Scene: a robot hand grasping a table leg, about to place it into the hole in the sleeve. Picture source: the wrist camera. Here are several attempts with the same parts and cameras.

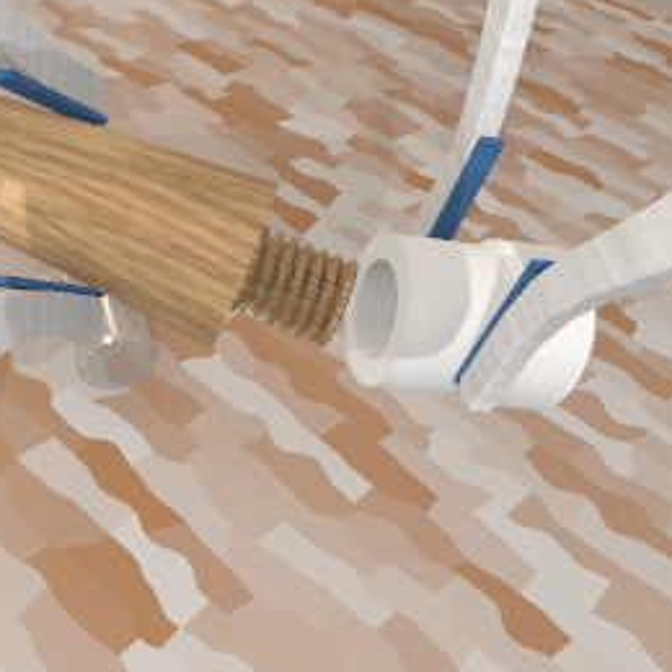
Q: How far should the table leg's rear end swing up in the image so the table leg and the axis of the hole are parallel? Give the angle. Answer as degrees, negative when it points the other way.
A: -15.5

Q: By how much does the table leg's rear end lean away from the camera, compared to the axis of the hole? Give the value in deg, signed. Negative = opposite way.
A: +13.6

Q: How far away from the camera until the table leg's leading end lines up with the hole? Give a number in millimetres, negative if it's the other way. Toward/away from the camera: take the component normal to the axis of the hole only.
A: 0

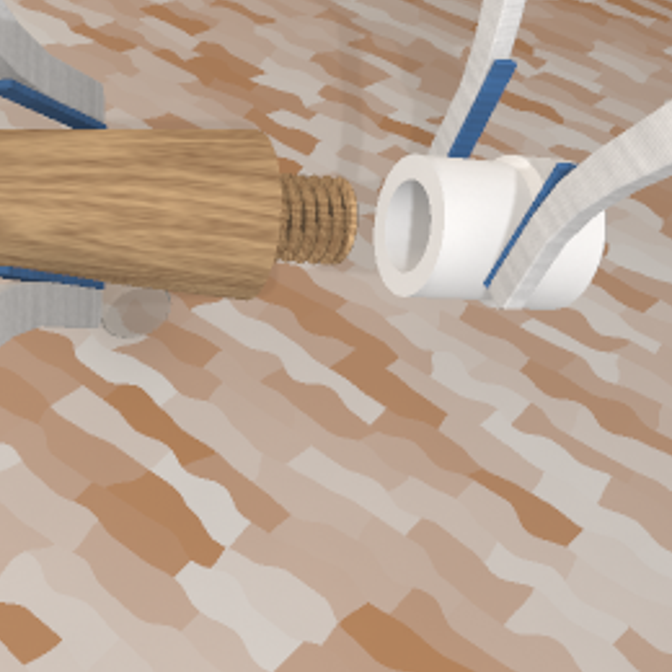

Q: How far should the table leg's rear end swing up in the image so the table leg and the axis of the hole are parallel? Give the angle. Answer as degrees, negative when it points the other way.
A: 0.0

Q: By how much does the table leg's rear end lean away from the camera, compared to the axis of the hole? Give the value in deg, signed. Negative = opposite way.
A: 0.0

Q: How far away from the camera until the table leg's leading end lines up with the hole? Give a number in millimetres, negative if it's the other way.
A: 0

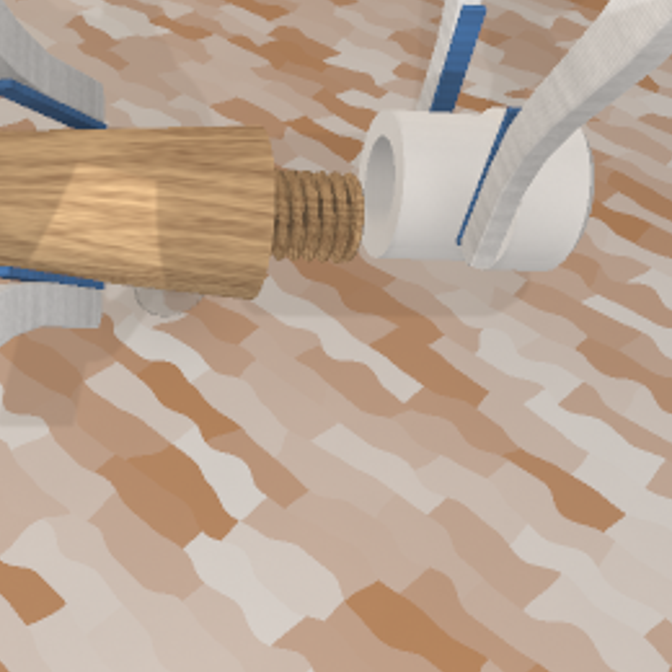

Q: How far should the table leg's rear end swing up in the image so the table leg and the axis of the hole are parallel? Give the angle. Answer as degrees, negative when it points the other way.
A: -0.6

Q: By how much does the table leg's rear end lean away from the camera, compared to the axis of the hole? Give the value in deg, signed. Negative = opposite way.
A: -2.0

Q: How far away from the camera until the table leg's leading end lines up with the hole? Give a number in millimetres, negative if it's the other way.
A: +4

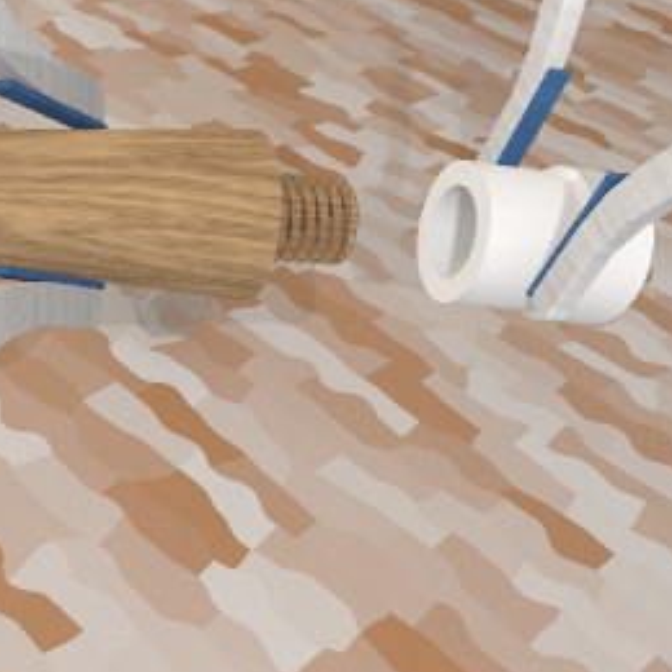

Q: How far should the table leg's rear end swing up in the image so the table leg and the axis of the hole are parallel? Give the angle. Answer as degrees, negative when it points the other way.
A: +2.9

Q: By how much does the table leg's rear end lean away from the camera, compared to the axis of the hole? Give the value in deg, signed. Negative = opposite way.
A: -2.4

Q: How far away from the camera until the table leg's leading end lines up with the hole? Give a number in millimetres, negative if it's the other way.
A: -3

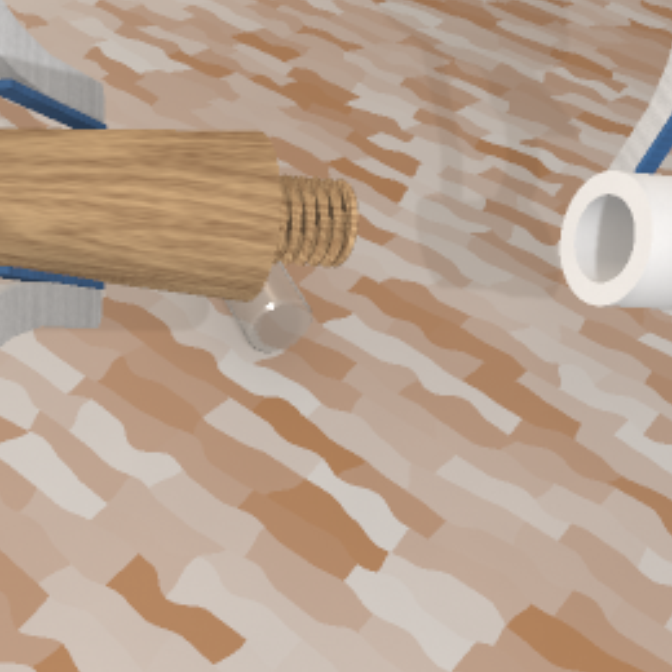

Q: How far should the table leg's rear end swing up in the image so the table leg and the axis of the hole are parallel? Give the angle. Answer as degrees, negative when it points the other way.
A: -0.3

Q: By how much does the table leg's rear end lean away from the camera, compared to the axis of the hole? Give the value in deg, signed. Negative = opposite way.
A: +0.3

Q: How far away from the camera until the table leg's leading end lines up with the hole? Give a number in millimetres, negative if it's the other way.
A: -4

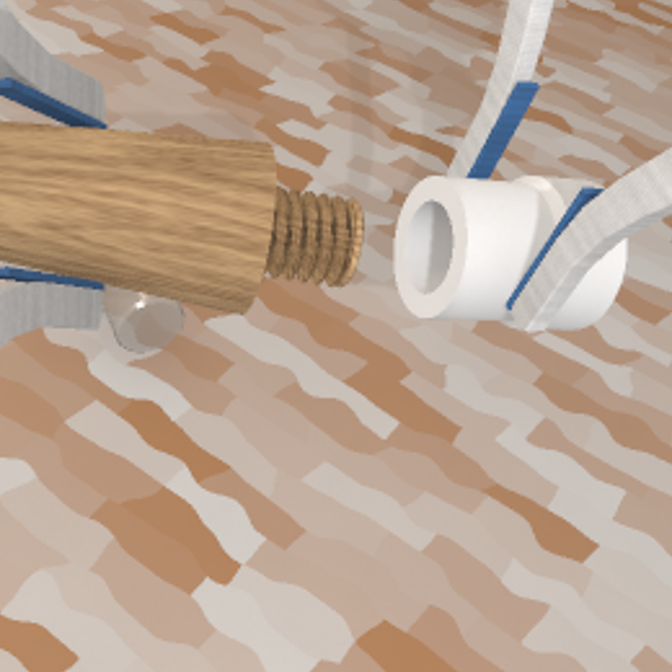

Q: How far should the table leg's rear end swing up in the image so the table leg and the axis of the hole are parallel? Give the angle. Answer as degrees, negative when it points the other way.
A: -5.1

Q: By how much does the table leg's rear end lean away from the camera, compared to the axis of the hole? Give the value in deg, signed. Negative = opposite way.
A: +8.3

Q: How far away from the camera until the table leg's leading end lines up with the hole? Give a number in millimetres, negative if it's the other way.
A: +4

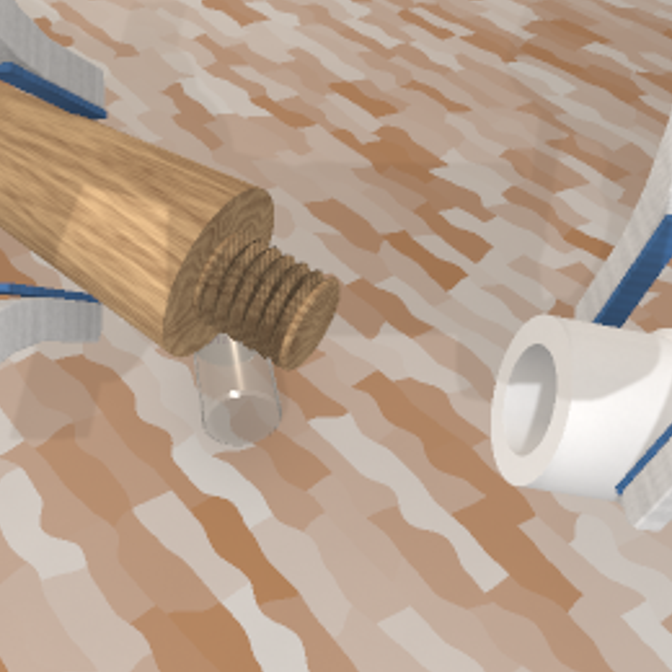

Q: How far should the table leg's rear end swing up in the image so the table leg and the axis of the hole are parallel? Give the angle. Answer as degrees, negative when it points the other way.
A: -18.9

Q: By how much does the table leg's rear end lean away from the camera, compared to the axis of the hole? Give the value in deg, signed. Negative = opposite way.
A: +29.1

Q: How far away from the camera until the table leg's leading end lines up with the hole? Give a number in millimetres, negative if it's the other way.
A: -4

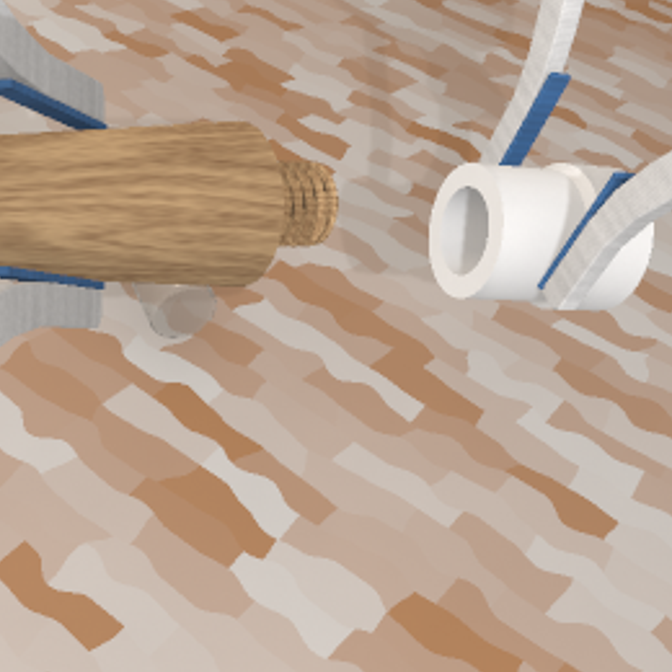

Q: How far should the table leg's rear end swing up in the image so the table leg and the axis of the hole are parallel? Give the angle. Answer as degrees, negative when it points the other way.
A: +3.7

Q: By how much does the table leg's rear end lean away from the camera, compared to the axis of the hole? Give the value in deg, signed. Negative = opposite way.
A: -13.2

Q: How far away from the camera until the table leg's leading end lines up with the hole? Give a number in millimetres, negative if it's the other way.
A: -6
